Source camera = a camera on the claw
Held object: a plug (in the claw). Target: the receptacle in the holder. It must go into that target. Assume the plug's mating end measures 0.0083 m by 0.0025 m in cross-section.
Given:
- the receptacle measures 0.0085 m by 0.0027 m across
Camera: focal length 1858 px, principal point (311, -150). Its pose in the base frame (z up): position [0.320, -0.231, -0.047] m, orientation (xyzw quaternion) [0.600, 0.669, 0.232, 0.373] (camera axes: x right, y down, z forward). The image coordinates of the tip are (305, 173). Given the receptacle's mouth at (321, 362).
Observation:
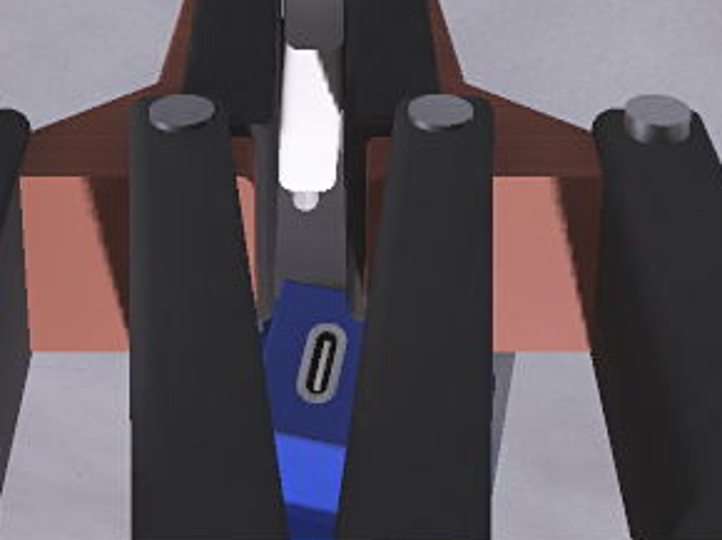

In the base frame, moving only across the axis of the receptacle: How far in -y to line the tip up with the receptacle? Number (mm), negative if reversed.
0.1
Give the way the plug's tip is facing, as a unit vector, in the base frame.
[1.00, -0.02, 0.00]
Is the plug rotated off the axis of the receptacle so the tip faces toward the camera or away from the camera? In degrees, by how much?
0°
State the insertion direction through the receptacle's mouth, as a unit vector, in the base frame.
[1.00, 0.01, 0.00]
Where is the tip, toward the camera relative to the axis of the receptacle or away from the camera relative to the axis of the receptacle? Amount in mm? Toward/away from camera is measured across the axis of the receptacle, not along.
Toward, 6.7 mm
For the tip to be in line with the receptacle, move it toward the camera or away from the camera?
Away
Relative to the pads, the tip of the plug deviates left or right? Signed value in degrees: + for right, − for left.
-1
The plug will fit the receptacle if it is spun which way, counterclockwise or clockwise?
clockwise
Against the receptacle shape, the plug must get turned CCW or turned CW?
CW
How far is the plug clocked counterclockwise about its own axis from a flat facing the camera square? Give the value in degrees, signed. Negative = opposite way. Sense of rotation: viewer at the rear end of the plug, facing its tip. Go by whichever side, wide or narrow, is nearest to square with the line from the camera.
2
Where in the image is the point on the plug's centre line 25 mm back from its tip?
(312, 34)
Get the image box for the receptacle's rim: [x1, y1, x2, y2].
[306, 331, 337, 394]
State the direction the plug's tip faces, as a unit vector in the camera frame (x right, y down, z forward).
[-0.03, 0.62, 0.78]
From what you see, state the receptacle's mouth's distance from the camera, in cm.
24.2 cm
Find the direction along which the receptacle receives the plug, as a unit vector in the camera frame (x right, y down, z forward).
[0.01, 0.63, 0.78]
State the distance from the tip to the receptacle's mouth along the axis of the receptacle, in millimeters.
60.0 mm
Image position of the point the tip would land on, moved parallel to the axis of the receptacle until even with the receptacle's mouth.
(310, 414)
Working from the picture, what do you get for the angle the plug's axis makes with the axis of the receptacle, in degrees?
2°
